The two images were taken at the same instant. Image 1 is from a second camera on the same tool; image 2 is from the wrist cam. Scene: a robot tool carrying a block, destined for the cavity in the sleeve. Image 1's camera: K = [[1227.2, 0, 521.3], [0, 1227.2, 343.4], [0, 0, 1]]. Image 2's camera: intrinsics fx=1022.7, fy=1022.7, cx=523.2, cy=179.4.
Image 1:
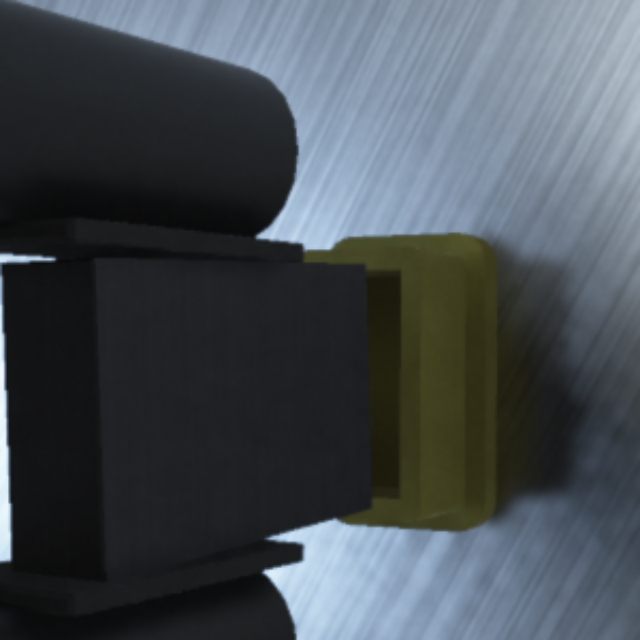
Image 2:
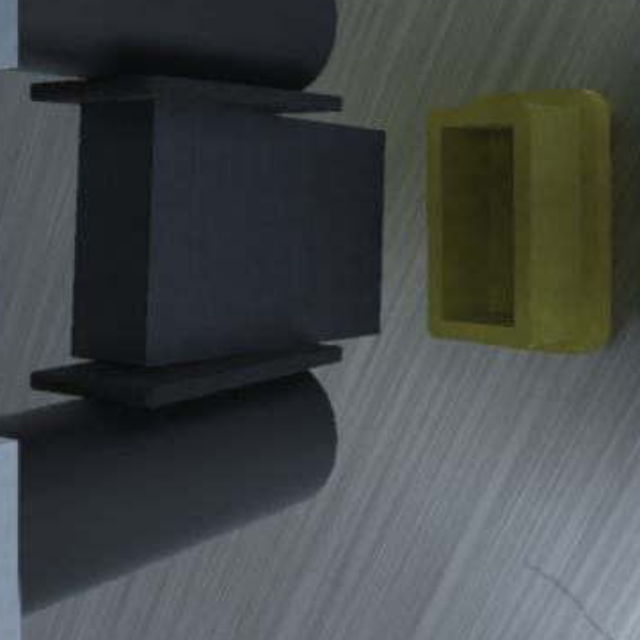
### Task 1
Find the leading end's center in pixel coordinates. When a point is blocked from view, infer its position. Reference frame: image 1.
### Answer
(328, 385)
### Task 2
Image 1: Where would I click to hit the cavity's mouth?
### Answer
(354, 383)
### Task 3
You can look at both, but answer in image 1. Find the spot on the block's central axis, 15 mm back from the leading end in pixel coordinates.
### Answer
(187, 403)
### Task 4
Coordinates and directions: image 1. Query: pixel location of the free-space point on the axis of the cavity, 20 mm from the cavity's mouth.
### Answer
(211, 389)
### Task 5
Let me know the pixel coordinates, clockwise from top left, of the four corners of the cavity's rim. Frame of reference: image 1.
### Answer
(309, 271), (400, 269), (399, 499), (308, 494)
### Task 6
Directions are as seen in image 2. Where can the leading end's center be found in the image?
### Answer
(350, 231)
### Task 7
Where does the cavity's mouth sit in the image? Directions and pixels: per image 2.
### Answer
(476, 224)
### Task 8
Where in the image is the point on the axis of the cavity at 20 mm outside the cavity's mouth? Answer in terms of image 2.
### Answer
(327, 235)
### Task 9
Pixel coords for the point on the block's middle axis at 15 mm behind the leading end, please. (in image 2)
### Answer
(228, 230)
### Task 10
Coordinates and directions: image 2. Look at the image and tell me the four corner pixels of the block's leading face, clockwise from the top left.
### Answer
(321, 132), (387, 130), (381, 334), (315, 327)
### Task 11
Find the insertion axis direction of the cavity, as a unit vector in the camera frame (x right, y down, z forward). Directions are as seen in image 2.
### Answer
[0.58, -0.01, 0.82]
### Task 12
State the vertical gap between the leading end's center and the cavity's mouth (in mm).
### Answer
12.4 mm
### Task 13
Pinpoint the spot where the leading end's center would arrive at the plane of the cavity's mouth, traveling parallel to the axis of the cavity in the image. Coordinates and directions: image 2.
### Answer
(438, 225)
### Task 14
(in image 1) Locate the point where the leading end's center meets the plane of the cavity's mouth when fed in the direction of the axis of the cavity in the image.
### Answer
(405, 382)
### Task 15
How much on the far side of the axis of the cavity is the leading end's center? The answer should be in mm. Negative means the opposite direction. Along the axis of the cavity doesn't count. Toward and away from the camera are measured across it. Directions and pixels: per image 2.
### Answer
5.0
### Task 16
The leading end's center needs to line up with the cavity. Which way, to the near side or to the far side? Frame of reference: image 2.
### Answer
near side
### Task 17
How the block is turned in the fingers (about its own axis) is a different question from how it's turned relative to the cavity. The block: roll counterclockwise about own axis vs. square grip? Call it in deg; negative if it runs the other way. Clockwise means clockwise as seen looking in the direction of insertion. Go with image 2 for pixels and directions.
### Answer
0
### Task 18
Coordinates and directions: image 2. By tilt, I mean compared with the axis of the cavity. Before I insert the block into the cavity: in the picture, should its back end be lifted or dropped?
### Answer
Dropped
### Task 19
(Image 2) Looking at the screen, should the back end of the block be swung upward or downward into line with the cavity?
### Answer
downward
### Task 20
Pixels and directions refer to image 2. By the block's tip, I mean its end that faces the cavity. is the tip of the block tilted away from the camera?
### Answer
yes
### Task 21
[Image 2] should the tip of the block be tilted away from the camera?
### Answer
no
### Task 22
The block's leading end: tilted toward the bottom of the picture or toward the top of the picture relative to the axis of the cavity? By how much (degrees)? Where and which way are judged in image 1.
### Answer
up, 3°
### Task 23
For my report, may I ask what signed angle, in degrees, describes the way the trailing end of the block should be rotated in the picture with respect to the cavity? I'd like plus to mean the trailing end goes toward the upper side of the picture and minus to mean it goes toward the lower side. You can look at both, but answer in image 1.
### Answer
+3°
